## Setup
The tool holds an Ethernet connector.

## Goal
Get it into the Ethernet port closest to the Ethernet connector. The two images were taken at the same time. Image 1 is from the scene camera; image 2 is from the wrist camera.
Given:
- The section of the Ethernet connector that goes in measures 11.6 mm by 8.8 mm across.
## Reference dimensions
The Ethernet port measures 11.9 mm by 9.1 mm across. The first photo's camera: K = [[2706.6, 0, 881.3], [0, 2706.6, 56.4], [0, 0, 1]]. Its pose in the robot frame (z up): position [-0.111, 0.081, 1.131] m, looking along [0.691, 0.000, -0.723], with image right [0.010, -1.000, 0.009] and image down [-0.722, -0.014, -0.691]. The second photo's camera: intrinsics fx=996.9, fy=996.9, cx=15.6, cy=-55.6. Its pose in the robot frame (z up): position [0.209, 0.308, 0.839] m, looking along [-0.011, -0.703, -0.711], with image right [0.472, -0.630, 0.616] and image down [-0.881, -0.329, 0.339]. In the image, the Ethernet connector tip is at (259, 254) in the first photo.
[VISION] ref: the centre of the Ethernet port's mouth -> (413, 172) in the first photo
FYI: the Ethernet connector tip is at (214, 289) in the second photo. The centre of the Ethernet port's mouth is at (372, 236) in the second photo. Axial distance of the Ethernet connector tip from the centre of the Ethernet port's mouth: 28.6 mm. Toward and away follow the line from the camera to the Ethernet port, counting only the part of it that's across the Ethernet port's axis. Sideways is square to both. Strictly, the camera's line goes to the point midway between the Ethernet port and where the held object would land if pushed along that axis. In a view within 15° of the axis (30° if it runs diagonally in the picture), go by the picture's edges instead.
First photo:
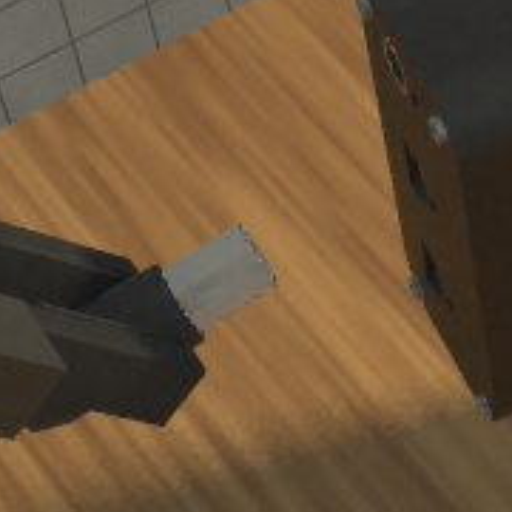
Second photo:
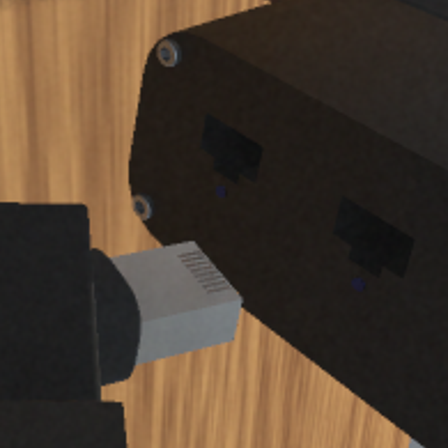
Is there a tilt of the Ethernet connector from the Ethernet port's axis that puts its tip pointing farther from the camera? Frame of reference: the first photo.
No
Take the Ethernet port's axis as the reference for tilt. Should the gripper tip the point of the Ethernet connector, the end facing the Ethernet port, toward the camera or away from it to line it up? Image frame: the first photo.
Away from it
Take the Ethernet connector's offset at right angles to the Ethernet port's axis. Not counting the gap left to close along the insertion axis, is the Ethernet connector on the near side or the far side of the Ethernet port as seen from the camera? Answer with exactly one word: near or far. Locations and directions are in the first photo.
far
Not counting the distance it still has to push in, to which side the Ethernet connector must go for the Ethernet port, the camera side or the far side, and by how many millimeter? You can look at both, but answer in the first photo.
To the camera side, 4 mm.
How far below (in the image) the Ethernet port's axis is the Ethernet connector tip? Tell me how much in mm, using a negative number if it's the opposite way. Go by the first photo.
3
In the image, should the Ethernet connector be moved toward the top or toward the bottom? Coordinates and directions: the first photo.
Top
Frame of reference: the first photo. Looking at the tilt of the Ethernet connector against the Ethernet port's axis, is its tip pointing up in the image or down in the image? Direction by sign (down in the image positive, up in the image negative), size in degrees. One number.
-10
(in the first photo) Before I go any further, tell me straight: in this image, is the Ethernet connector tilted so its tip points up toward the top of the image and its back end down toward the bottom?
Yes
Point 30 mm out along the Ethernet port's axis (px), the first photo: (246, 238)
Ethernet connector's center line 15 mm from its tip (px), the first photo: (181, 301)
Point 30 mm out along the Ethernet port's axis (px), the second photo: (237, 315)
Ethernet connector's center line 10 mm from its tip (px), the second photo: (147, 304)
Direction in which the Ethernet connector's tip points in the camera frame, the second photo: [0.92, -0.05, 0.39]
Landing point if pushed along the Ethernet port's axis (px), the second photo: (342, 218)
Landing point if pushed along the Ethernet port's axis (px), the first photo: (417, 192)
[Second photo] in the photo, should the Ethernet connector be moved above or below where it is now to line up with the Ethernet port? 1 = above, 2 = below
2
